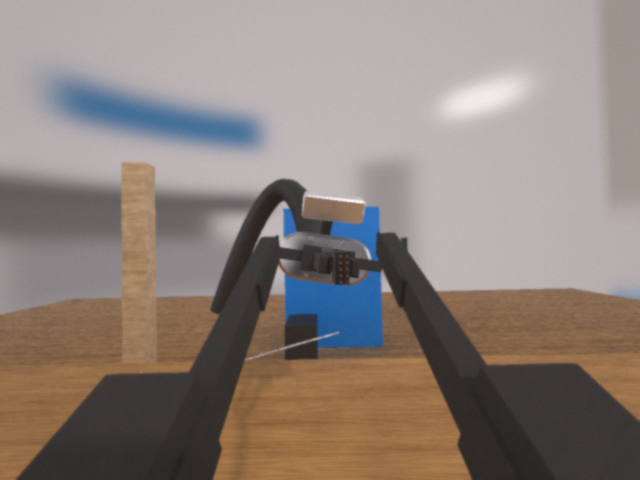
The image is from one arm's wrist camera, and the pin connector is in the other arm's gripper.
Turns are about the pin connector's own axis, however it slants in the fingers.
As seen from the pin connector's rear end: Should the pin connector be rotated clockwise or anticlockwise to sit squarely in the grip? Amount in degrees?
anticlockwise, 9°
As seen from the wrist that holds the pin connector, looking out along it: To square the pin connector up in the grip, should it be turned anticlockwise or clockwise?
anticlockwise
